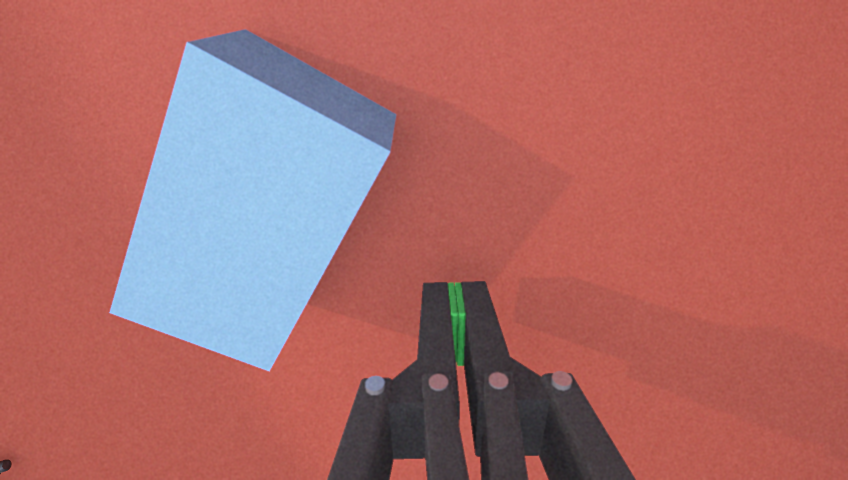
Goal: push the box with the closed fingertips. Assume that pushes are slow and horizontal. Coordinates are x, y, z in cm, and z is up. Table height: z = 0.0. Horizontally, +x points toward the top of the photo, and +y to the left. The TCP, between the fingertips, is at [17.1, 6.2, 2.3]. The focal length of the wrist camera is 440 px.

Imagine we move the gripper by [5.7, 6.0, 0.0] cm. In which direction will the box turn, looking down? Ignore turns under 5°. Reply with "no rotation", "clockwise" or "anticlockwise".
anticlockwise
